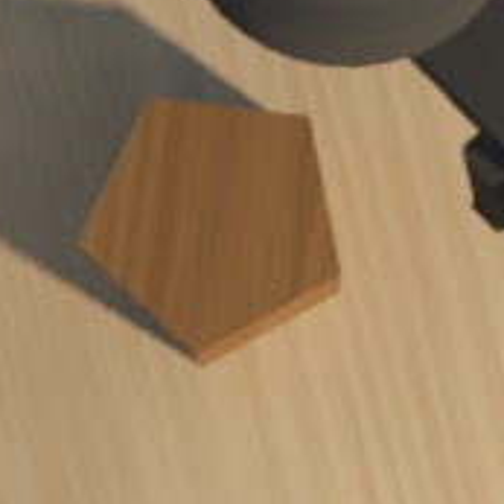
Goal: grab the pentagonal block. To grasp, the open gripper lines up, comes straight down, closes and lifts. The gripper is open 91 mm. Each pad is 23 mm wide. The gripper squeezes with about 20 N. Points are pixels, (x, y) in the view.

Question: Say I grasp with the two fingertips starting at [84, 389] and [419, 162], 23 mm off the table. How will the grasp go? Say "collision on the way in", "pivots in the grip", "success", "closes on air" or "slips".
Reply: success
